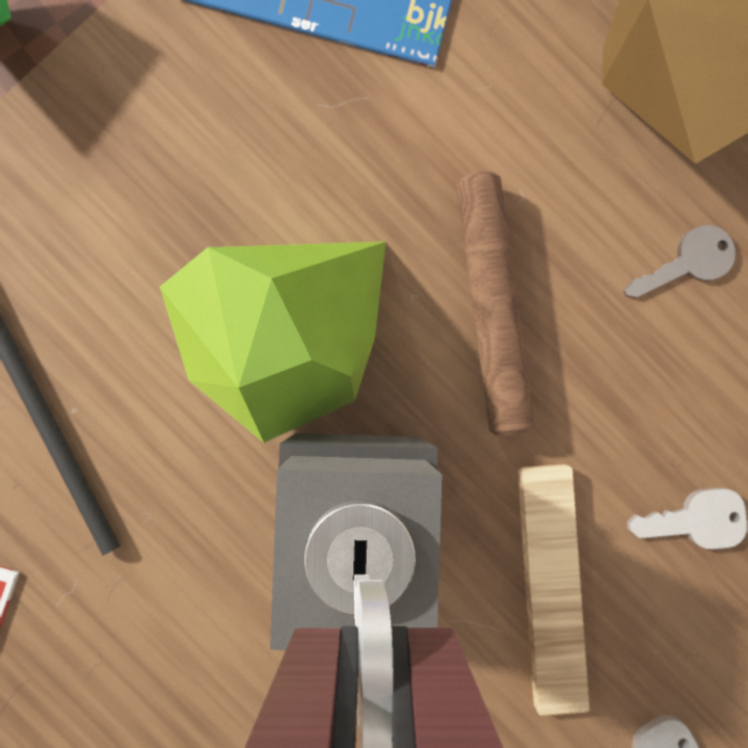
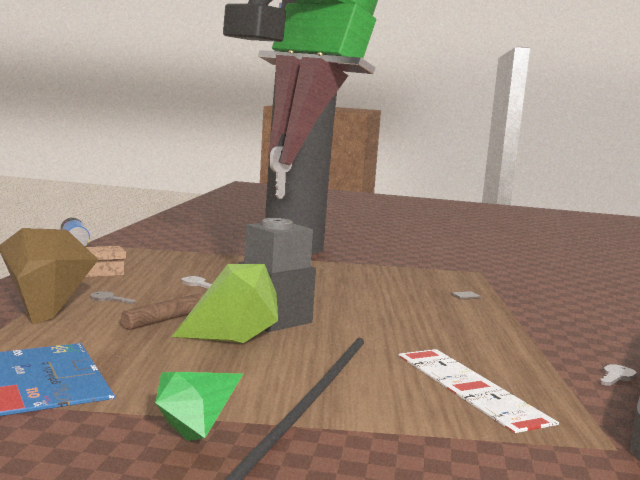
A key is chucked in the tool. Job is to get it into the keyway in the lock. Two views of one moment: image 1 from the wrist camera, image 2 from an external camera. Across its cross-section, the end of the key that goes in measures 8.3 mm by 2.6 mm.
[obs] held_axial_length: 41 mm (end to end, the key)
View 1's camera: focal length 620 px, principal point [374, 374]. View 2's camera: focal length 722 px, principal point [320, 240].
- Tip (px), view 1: [361, 589]
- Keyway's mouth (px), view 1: [360, 560]
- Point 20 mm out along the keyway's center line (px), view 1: [361, 588]
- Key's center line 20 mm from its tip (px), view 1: [367, 631]
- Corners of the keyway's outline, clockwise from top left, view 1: [354, 539], [367, 540], [365, 580], [352, 580]
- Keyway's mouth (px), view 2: [277, 220]
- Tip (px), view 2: [279, 198]
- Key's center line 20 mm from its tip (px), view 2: [280, 173]
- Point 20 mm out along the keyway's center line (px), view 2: [279, 196]
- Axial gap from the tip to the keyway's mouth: 18.1 mm
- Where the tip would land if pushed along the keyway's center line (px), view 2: [278, 220]
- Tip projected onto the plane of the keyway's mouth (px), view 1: [360, 563]

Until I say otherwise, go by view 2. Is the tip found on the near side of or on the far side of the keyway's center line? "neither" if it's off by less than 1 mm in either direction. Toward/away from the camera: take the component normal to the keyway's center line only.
neither

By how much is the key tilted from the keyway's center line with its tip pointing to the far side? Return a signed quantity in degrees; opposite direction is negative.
-2

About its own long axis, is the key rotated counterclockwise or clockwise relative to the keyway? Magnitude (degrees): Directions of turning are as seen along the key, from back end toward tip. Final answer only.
2 deg counterclockwise

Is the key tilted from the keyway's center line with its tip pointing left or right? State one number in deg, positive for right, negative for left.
1
